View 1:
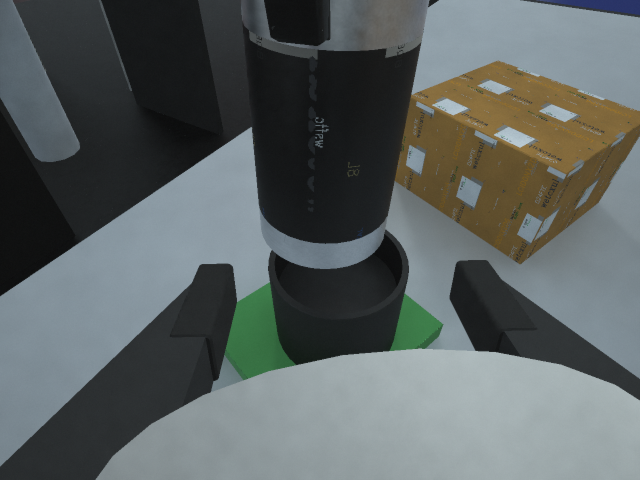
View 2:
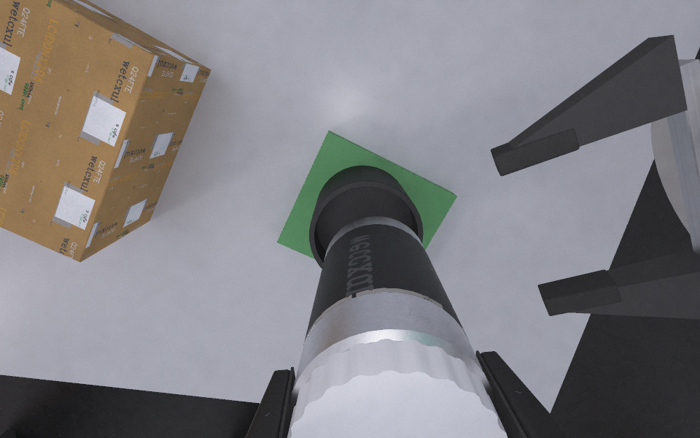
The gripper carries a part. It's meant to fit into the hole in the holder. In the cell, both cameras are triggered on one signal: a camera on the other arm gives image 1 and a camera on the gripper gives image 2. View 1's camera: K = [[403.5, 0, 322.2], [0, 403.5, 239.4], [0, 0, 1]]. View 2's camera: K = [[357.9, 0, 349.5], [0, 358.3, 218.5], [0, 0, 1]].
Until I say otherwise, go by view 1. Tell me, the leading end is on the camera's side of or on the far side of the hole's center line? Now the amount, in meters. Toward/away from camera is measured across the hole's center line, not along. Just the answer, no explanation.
camera's side, 0.0010 m
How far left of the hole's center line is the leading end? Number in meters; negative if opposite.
+0.0081
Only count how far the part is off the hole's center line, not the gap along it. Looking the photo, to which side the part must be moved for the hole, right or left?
Right
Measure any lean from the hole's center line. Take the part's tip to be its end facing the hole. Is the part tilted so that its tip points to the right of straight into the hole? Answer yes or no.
no
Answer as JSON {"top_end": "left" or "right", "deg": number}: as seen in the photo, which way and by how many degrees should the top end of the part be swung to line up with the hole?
{"top_end": "left", "deg": 2}
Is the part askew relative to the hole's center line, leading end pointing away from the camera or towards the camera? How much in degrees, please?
towards, 2 deg
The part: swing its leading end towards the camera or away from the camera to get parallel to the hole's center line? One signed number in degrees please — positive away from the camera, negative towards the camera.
+2
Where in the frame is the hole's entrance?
(338, 260)
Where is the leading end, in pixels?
(322, 226)
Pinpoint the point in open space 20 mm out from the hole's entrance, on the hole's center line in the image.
(339, 233)
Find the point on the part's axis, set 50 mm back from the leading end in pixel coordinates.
(327, 132)
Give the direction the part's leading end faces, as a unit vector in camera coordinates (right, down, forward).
[-0.04, 0.73, 0.69]
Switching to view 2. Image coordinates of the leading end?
(375, 263)
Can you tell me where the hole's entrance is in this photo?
(366, 237)
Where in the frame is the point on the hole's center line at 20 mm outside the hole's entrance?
(368, 249)
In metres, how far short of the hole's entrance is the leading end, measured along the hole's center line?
0.0251 m
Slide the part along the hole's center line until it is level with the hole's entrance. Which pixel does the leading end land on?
(372, 247)
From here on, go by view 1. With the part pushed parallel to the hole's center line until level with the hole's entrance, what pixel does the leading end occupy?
(322, 261)
